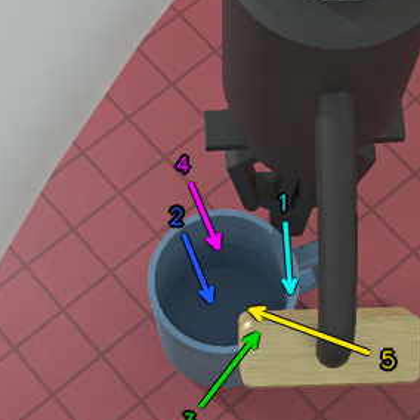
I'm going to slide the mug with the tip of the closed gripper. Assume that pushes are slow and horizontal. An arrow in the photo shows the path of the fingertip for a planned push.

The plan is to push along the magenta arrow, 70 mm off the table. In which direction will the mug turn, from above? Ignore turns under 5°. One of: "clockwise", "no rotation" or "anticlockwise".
no rotation
